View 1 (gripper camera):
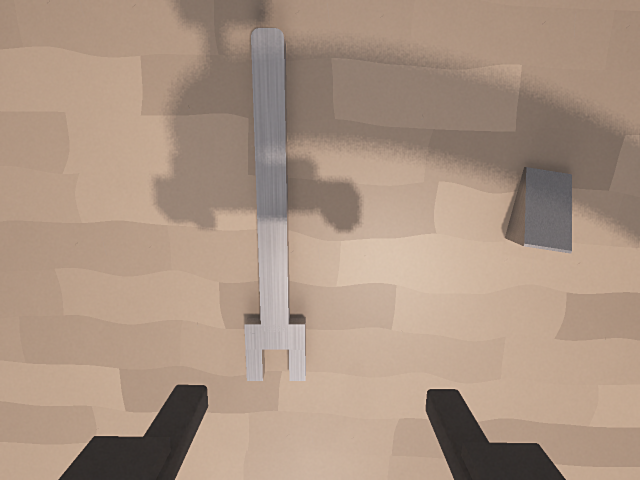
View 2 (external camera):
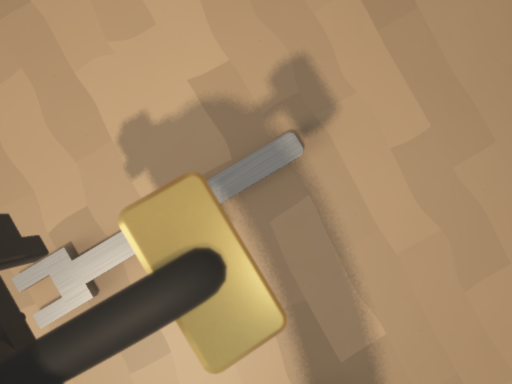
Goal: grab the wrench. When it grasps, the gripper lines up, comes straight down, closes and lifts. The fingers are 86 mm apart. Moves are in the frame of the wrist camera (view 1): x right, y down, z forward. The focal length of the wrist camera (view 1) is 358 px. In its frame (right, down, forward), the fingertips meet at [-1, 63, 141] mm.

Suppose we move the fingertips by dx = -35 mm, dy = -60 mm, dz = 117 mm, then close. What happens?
The fingers miss it, and close on air.
